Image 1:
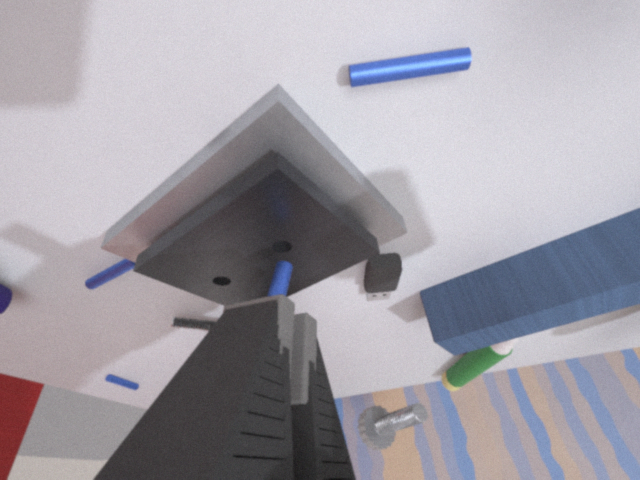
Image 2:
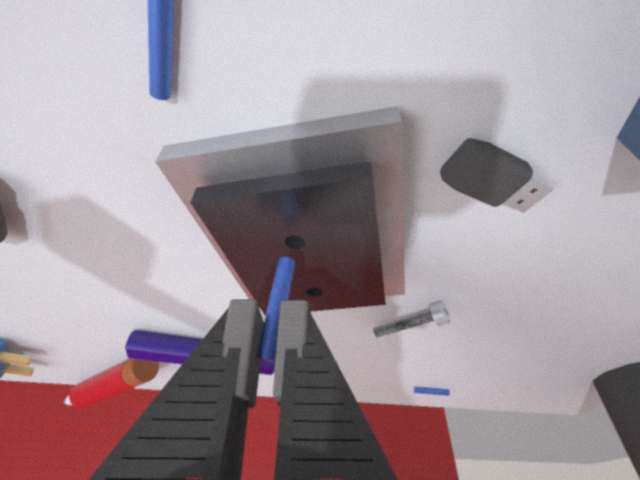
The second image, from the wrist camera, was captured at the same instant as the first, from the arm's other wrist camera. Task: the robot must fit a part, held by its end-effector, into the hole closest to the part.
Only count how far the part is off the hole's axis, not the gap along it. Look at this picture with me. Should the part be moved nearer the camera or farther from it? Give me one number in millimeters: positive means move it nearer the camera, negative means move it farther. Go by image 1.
-2.3 mm
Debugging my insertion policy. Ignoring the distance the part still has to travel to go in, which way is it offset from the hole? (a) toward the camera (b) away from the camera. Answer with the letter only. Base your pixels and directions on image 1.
a
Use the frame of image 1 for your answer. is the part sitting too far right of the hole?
yes
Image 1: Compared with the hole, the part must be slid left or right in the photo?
Left
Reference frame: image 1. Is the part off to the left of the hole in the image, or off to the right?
It's off to the right.
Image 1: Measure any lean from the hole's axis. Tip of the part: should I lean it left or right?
Left.
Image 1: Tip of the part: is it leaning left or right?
Right.
